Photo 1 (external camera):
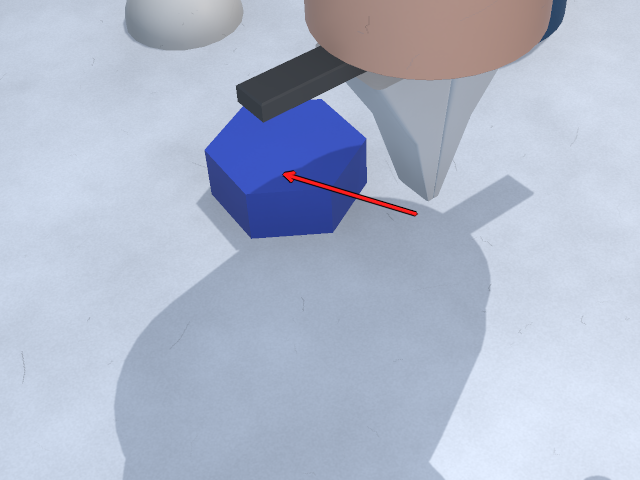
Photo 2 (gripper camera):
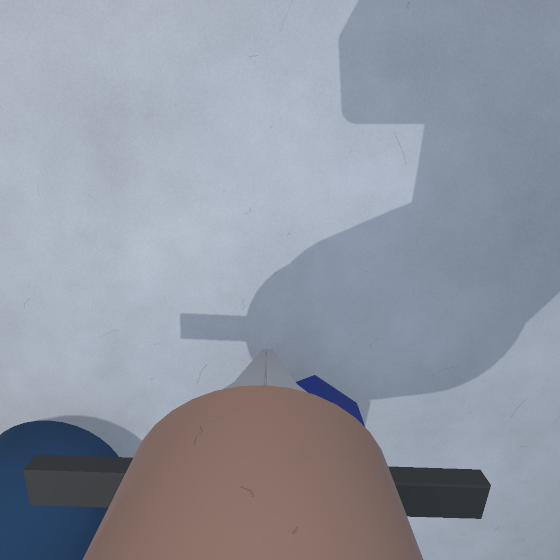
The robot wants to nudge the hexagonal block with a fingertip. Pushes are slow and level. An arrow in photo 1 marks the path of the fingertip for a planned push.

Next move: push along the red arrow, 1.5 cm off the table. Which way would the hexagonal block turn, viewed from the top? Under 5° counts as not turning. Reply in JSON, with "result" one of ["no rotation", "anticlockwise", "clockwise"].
{"result": "clockwise"}
